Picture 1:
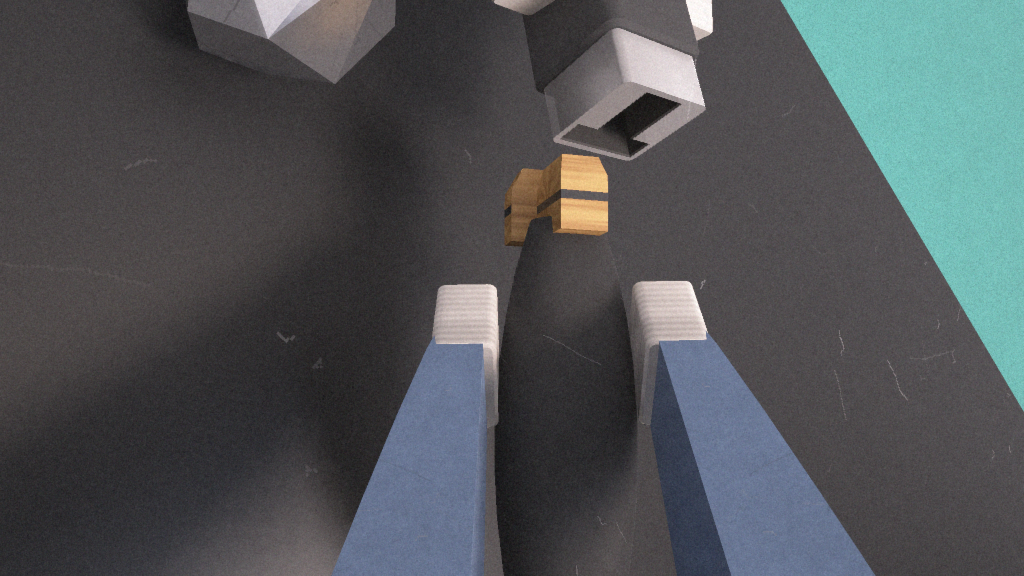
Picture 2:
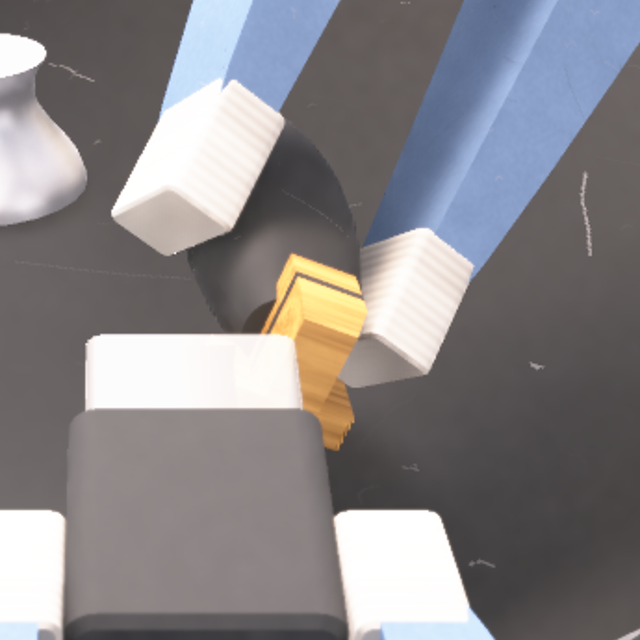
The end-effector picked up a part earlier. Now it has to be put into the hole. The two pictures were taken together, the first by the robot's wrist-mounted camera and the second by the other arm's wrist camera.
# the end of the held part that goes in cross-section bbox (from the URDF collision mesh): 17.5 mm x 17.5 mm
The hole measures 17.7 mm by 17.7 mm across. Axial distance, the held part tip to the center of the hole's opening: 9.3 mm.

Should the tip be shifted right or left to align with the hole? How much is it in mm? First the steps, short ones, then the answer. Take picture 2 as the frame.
Tip at (304, 380), hole at (187, 411)
Gap along the axis ≈ 9.3 mm
Pushed straight in, it lands at (312, 440)
Its miss has a component of 121.7 px right
Scale that way ≈ 9.53 px/mm
Offset = 121.7 / 9.53 = 12.8 mm
Answer: Left, 12.8 mm
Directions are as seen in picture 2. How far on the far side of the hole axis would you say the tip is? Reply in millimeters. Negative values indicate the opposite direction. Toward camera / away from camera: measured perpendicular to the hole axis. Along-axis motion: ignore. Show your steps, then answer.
Picture 2: tip at (304, 380), hole at (187, 411)
Picture 1: tip at (566, 166), hole at (628, 124)
Let g be the gap along the axis, d the offset away from picture 2's camera, and s the offset to the right in picture 2
s ≈ 12.8 mm
In picture 2 it looks 2.7 mm out along the axis: 0.7 g - 0.72 d + 0.04 s = 2.7
In picture 1 it looks 4.4 mm out along the axis: 0.87 g + 0.26 d - 0.42 s = 4.4
Solving: g = 9.4 mm, d = 6.1 mm
Answer: 6.1
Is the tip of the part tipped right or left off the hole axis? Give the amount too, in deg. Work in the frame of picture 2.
Right, 2°
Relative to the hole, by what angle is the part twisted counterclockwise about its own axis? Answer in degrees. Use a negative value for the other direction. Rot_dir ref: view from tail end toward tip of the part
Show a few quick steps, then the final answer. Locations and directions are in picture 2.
Across its tip, its midline runs from (247, 361) to (360, 400)
Matched to the hole, that would run from (242, 381) to (366, 380)
So it's rolled about 21° counterclockwise
Answer: 21
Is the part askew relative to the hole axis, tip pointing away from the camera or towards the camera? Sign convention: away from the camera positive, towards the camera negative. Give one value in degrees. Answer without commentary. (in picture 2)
-15
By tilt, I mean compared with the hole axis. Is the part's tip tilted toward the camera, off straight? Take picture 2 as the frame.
Yes.
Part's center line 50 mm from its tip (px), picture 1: (566, 458)
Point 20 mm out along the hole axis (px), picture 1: (650, 222)
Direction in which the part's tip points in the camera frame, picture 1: [0.01, -0.99, 0.14]
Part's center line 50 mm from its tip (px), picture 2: (263, 212)
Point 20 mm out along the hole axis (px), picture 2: (181, 288)
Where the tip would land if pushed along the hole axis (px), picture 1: (557, 121)
